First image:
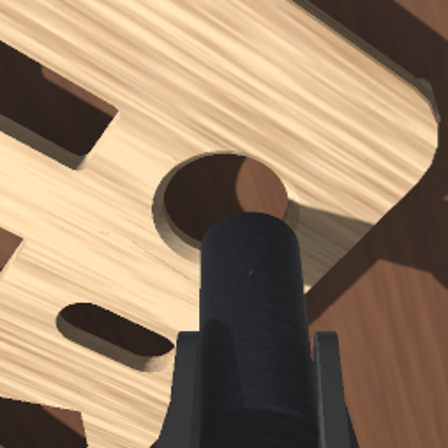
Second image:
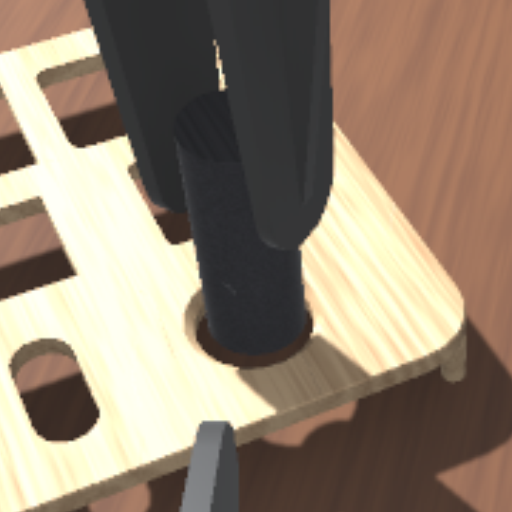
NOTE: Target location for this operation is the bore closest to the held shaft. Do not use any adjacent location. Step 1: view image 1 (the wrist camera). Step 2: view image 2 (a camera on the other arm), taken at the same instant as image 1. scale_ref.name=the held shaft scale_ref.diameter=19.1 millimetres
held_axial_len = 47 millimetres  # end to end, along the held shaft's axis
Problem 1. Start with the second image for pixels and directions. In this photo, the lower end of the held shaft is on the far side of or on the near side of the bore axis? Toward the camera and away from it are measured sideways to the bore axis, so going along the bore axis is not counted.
Near side
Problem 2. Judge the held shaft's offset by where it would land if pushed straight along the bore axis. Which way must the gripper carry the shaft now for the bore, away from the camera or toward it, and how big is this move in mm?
Away from the camera, 6.4 mm.
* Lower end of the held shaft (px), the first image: (249, 251)
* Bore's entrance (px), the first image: (225, 213)
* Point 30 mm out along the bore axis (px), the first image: (225, 323)
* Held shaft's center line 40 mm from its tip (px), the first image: (258, 412)
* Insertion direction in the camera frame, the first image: [-0.02, -0.73, 0.69]
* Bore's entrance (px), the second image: (253, 316)
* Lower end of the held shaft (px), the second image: (257, 318)
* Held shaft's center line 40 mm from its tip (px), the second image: (236, 155)
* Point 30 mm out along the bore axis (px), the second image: (235, 201)
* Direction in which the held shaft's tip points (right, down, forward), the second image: [0.00, 0.60, 0.80]
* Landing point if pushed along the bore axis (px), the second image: (260, 338)
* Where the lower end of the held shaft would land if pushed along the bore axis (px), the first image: (249, 231)
